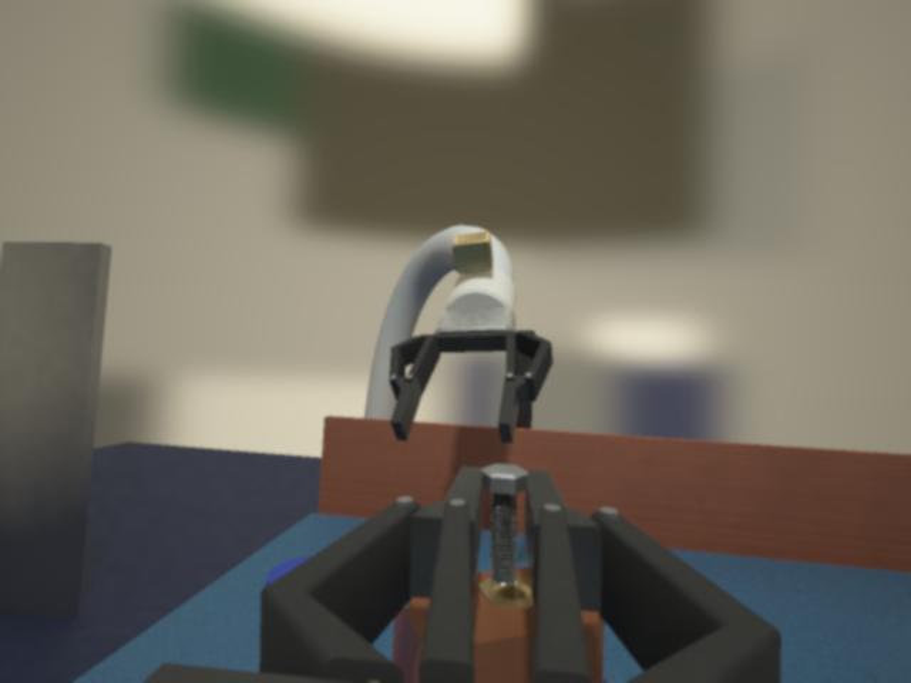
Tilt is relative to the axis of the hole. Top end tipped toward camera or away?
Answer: toward

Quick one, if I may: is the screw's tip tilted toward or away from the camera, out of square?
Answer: Away

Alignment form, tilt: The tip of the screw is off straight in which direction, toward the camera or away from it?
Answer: The tip is off straight by 3° away from the camera.

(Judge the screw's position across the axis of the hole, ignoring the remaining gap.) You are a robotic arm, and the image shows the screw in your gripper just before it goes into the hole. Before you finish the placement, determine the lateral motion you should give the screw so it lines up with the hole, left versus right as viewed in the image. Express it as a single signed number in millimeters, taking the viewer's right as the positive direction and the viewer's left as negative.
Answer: +3.4 mm

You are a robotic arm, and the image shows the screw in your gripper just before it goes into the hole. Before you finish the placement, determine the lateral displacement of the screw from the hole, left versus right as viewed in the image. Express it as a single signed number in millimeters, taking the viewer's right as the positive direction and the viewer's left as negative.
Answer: -3.4 mm

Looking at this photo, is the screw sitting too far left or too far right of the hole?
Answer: It's sitting too far left.

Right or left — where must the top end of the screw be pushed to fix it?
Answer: It must be pushed to the right.

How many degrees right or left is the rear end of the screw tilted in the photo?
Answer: 2° left.
